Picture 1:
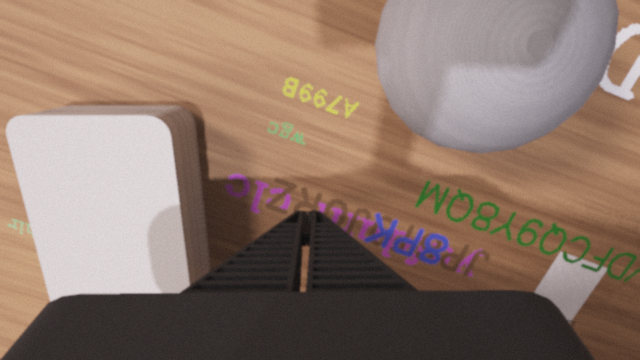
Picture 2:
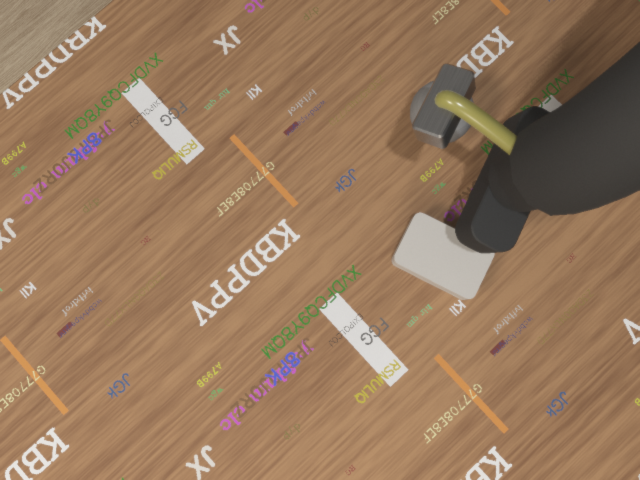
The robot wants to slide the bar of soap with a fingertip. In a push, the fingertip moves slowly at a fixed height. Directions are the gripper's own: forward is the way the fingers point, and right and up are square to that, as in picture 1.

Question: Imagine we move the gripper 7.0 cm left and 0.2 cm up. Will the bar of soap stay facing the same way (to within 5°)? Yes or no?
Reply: Yes

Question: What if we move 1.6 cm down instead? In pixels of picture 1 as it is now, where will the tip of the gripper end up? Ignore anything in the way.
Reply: [309, 249]

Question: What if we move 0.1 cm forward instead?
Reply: [308, 215]

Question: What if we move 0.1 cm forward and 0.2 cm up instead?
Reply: [308, 212]

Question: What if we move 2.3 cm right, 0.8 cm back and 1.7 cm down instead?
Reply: [366, 263]

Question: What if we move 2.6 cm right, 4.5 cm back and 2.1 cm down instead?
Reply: [387, 348]
